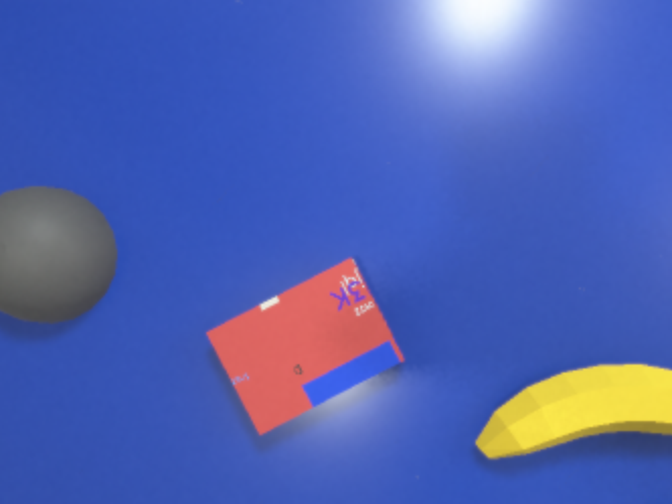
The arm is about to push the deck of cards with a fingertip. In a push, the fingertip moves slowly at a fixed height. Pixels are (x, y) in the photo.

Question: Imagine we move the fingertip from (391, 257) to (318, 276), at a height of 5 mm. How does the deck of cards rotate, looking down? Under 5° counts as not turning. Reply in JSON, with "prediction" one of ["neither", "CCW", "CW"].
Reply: {"prediction": "CCW"}
